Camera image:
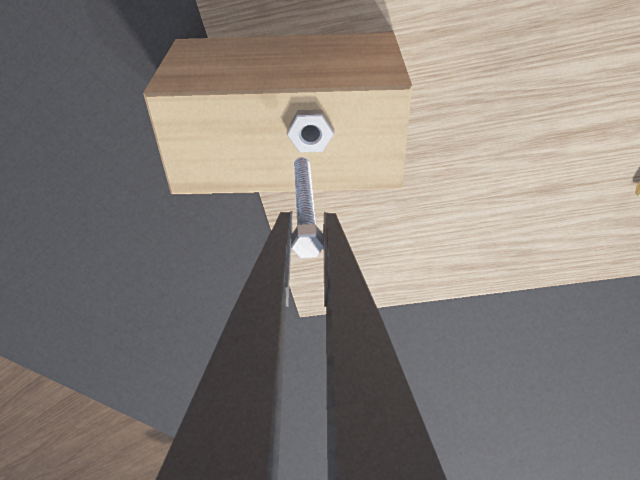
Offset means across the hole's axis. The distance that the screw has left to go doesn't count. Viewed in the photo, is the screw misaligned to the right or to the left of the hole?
Left

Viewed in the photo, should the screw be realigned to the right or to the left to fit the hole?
Right

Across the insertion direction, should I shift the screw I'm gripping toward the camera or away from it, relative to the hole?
I should shift it toward the camera.

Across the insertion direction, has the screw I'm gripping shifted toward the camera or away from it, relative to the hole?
It has shifted away from the camera.

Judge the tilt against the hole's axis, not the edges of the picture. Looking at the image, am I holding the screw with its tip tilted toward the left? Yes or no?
Yes
